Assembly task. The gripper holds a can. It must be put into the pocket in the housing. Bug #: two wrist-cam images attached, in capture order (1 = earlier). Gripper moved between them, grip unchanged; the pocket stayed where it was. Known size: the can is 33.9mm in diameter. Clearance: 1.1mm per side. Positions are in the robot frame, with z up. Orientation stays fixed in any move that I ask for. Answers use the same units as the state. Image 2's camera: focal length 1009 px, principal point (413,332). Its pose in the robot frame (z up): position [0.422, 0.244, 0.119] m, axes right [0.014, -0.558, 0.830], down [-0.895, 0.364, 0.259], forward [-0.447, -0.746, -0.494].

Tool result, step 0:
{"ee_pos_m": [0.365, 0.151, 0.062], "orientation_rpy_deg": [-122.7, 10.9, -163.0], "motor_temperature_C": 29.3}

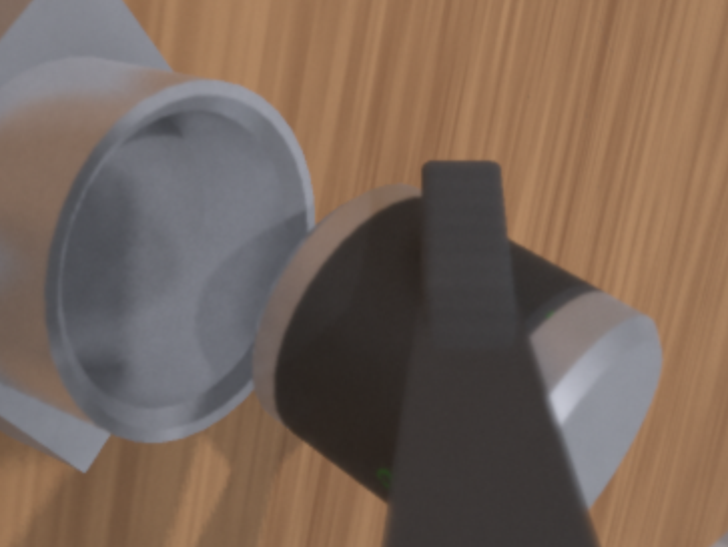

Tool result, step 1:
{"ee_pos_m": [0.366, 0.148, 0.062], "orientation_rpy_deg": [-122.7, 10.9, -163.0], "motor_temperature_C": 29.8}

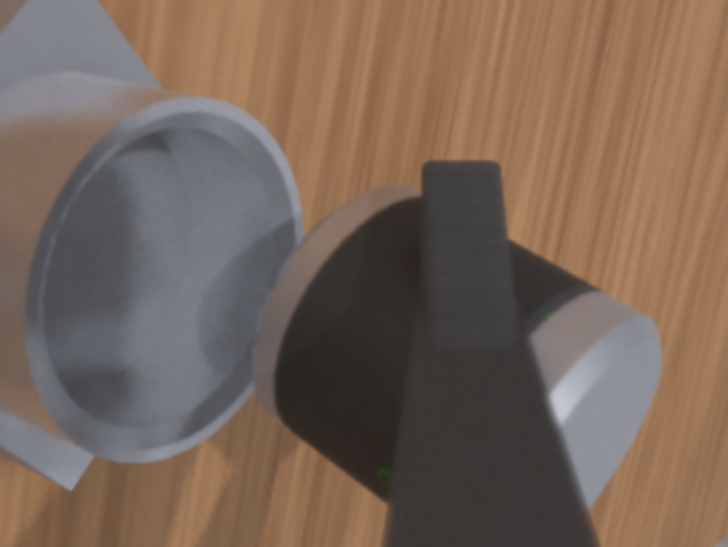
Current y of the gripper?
0.148 m
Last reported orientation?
[-122.7, 10.9, -163.0]
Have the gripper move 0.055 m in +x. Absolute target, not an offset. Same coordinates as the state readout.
[0.421, 0.148, 0.062]
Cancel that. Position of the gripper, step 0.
[0.365, 0.151, 0.062]
